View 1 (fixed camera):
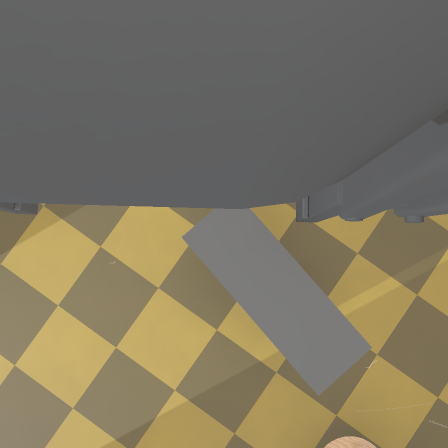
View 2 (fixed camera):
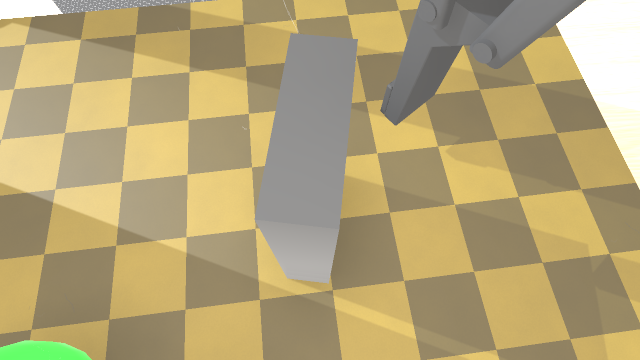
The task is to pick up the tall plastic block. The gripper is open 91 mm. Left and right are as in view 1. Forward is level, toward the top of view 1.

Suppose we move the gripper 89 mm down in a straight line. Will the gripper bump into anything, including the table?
No
